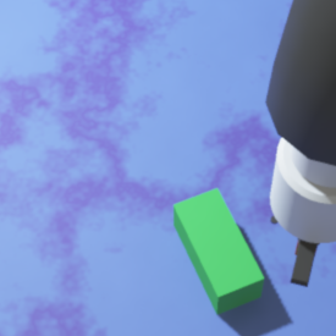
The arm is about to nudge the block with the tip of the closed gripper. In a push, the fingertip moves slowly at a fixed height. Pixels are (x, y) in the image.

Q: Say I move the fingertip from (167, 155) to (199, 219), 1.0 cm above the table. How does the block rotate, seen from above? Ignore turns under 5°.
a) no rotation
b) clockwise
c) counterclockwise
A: a
